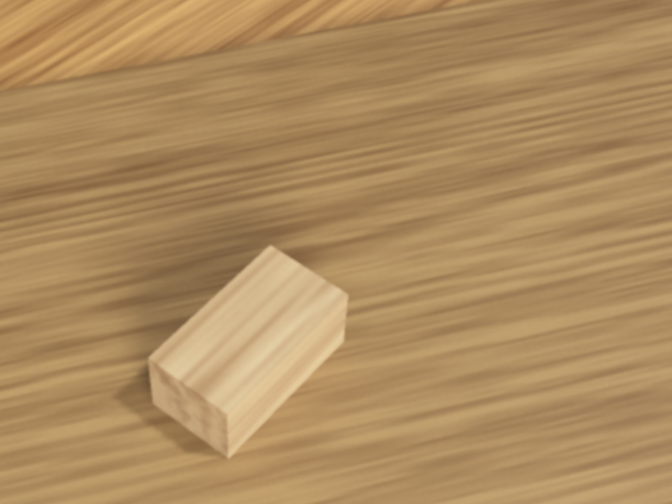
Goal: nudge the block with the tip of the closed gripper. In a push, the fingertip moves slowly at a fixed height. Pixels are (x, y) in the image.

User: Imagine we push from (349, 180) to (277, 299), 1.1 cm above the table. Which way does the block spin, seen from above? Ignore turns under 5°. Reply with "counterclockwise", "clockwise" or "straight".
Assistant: straight
